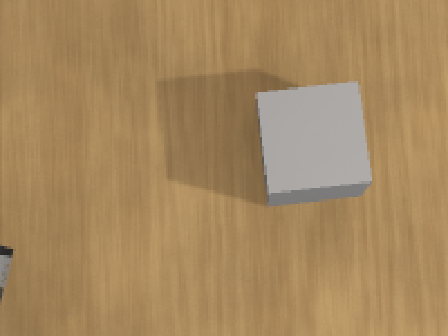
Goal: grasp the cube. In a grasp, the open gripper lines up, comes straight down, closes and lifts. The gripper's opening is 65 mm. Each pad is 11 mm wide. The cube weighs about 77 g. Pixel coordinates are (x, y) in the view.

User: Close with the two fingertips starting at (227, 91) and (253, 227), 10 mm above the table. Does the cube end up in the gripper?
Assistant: No
